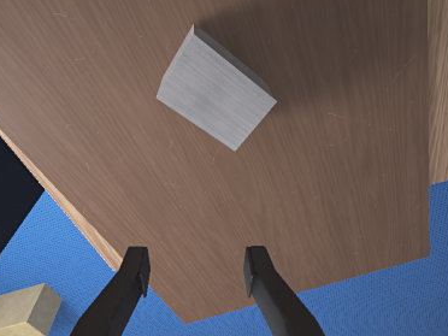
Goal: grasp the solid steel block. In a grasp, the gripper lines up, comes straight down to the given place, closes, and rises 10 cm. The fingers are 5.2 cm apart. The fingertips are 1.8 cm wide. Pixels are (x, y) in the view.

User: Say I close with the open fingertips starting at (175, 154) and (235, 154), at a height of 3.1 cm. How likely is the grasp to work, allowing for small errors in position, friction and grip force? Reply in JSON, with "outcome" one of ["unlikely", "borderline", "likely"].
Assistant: {"outcome": "unlikely"}
